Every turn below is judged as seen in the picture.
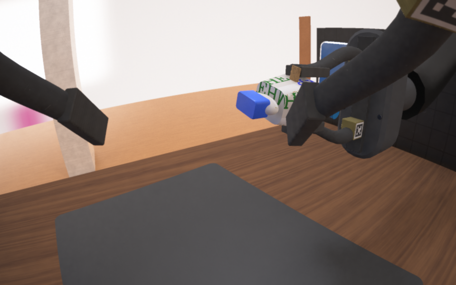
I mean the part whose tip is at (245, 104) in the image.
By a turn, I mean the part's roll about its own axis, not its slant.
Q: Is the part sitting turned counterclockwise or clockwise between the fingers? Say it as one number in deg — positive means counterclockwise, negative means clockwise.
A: -12
